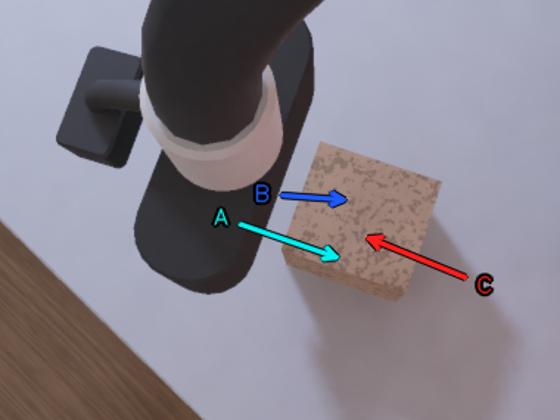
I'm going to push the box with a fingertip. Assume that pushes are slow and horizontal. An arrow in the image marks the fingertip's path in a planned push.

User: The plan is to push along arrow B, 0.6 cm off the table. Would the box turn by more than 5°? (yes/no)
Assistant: yes
